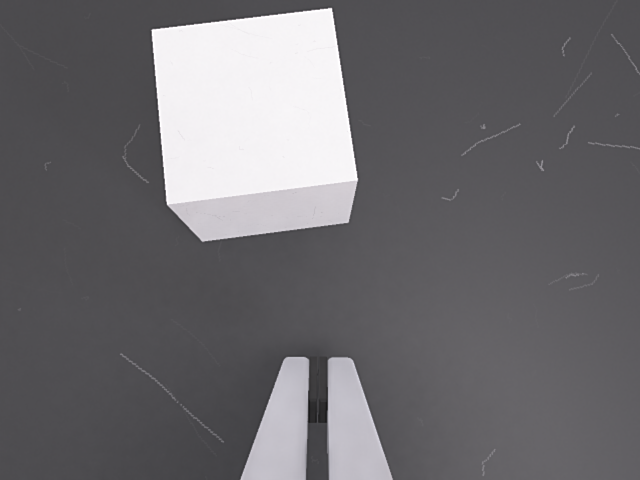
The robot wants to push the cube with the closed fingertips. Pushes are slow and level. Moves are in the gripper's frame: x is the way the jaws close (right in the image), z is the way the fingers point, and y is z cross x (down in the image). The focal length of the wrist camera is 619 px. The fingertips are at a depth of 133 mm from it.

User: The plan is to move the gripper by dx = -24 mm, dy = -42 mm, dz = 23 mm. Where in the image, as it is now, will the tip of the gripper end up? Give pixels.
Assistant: [217, 154]

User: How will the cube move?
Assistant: It slides, and turns clockwise by about 25° (seen from above).

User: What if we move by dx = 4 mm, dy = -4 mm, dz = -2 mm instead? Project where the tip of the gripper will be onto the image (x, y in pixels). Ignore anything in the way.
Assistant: [339, 355]

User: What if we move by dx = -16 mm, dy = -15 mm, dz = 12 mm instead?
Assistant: [247, 282]

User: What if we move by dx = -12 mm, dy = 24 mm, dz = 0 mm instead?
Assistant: [266, 458]

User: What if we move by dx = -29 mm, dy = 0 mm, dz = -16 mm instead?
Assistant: [163, 407]

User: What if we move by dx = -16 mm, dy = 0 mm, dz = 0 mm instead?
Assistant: [245, 366]
